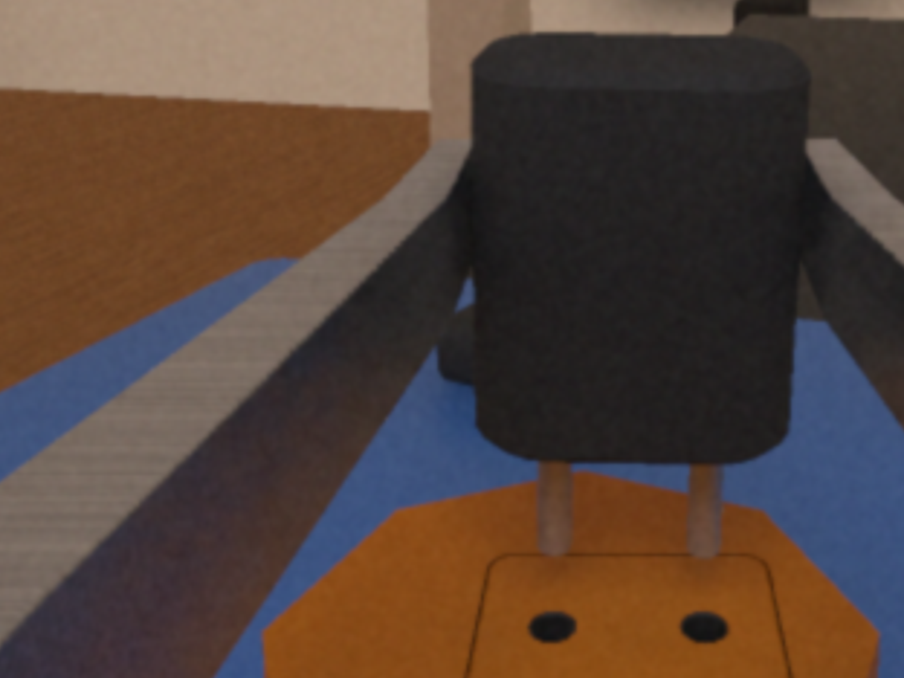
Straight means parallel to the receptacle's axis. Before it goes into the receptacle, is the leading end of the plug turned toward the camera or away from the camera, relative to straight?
away

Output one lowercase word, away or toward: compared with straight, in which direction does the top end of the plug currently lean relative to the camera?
toward

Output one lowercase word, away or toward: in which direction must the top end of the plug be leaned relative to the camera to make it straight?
away

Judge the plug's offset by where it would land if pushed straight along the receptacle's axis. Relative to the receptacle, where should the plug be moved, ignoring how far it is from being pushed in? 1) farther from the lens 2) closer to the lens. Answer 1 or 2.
2

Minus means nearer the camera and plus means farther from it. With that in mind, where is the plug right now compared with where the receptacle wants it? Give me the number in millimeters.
+4 mm

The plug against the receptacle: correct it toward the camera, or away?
toward the camera
